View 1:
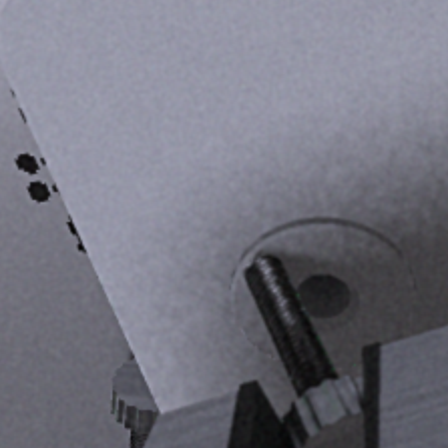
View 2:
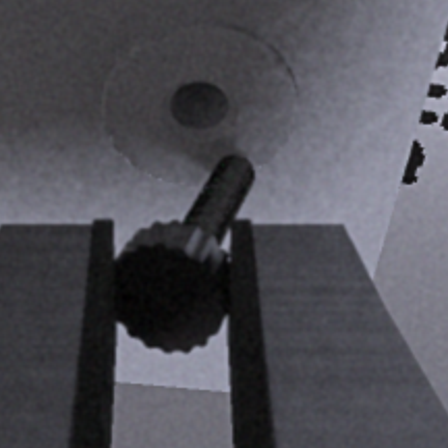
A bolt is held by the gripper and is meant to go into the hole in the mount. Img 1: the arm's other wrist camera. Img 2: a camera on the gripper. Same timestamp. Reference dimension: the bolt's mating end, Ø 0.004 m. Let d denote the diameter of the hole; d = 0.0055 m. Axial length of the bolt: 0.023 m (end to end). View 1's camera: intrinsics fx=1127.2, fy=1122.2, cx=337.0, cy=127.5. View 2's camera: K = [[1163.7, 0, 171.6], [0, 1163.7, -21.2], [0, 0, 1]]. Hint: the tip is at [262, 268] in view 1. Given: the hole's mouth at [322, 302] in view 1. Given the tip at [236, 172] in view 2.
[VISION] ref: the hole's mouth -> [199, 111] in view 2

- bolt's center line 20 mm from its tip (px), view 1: [336, 425]
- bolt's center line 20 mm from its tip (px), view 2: [175, 279]
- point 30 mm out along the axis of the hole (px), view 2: [208, 367]
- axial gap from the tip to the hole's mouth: 0.8 mm
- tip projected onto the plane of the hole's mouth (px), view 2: [235, 167]
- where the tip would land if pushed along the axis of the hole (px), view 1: [263, 263]

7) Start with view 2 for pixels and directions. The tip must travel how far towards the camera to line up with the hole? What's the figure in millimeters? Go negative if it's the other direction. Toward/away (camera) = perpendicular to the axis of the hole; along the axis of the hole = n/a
6.7

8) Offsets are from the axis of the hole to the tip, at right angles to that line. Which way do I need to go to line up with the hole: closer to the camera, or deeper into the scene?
Closer to the camera.

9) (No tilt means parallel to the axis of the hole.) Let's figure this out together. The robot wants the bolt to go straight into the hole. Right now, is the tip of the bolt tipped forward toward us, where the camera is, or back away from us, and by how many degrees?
Back away from us, 15 degrees.

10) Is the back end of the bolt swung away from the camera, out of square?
No

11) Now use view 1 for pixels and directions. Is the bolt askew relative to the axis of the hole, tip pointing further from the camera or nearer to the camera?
nearer

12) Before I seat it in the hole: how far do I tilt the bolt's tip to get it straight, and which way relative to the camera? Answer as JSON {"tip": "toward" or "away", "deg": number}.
{"tip": "away", "deg": 5}
